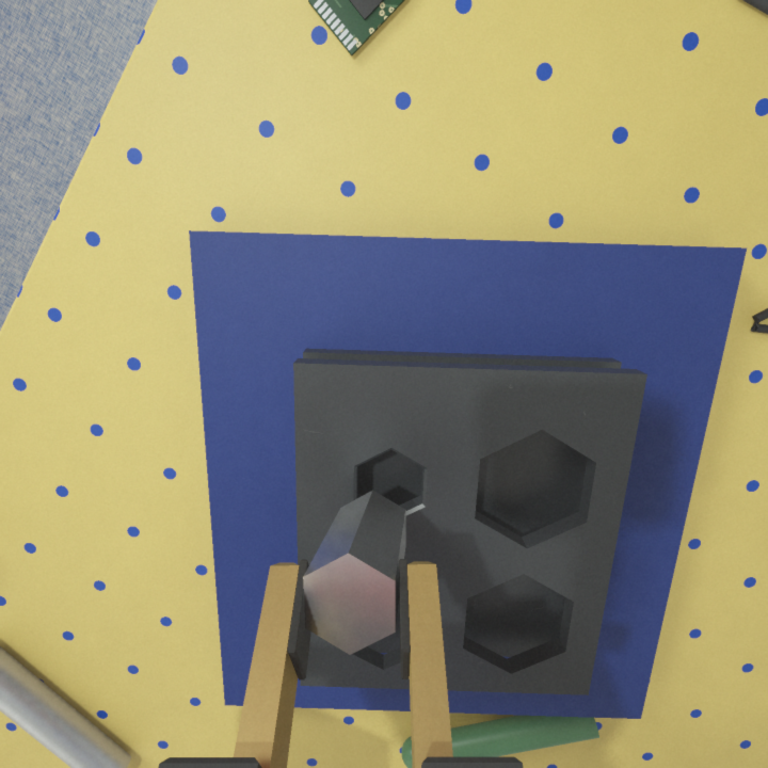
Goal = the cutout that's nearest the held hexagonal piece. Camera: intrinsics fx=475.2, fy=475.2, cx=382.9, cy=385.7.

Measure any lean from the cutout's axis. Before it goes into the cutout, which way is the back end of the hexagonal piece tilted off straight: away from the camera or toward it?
The back end is tilted 10° toward the camera.
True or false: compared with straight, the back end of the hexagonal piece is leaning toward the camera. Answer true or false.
true
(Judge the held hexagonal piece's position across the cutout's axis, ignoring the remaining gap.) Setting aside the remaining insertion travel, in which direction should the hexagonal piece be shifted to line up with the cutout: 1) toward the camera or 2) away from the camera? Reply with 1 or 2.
1
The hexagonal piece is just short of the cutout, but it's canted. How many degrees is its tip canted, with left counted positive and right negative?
-5°
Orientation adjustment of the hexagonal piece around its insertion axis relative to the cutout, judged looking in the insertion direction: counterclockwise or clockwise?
clockwise
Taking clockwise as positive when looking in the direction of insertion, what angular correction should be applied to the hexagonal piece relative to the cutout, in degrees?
3°
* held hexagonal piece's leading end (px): (373, 526)
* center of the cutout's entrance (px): (390, 486)
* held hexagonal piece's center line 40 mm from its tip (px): (352, 591)
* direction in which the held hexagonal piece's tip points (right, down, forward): [0.10, -0.09, 0.99]
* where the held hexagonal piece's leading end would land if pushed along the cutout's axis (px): (374, 508)
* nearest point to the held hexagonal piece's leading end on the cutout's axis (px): (390, 504)
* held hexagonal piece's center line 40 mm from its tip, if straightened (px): (368, 619)
